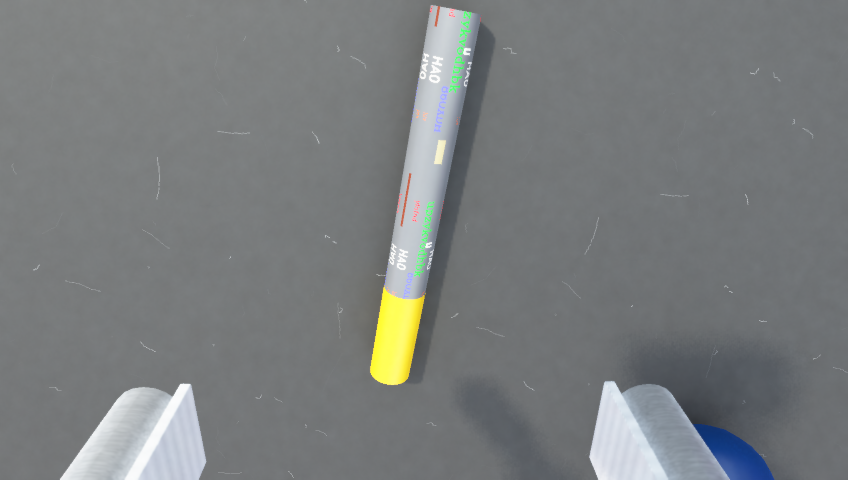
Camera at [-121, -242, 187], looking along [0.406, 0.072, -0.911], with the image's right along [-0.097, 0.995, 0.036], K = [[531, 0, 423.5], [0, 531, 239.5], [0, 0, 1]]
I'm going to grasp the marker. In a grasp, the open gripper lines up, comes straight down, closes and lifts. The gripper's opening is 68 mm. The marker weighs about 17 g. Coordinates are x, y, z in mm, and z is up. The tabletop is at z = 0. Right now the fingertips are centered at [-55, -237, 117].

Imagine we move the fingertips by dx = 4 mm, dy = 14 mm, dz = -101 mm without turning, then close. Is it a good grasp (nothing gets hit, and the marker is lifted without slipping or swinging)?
No.

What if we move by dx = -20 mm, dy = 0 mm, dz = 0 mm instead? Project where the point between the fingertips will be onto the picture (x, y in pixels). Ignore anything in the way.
[410, 323]

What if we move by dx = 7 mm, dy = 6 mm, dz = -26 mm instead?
[424, 363]

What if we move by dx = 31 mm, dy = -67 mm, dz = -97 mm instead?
[207, 279]

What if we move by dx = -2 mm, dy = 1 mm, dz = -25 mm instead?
[405, 330]
